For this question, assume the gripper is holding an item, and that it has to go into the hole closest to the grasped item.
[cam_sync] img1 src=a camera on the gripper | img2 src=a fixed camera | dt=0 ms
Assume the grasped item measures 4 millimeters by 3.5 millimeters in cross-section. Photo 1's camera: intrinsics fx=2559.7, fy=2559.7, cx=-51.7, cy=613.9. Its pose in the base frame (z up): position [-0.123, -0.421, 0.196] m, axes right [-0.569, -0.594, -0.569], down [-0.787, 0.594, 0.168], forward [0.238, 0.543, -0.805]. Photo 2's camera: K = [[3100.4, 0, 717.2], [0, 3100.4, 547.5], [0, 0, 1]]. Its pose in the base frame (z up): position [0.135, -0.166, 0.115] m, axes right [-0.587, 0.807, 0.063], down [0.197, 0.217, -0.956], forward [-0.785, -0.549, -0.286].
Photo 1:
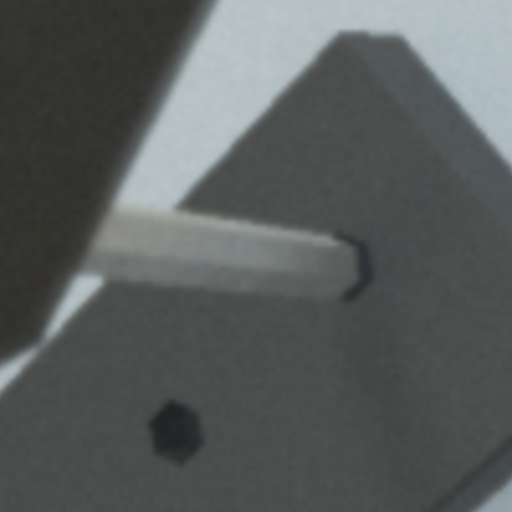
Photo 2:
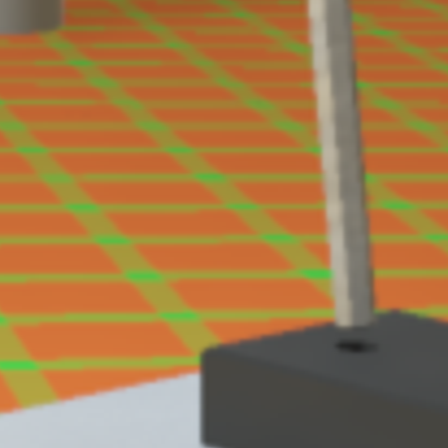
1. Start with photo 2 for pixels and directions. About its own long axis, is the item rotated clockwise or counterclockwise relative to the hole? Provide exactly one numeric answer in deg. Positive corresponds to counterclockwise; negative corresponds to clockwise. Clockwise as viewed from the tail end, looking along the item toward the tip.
-3
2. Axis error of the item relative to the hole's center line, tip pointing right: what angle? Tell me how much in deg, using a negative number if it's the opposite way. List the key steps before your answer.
Tip at (357, 326)
20 mm back along its center line: (339, 115)
If it were straight, that would be at (363, 117)
The difference has a component of 24.6 px left
At about 10.74 px/mm, that's 24.6 / 10.74 = 2.3 mm
Its tail end leans asin(2.3 / 20) = 7° that way, so its tip points right
=> 7
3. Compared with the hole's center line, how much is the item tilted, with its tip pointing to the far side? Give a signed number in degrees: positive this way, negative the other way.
-7
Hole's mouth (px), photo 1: (343, 267)
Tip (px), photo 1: (331, 268)
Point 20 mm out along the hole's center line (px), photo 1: (188, 288)
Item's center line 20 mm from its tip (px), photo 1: (217, 253)
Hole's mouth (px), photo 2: (357, 346)
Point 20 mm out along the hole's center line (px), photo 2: (363, 138)
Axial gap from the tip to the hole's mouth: 1.9 mm
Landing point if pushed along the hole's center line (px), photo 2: (356, 346)
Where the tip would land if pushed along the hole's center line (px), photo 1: (344, 266)
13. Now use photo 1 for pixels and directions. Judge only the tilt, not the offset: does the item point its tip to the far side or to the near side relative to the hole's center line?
Far side
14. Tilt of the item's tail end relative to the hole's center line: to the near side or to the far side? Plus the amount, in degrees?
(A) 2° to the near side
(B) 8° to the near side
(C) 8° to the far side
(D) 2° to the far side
B
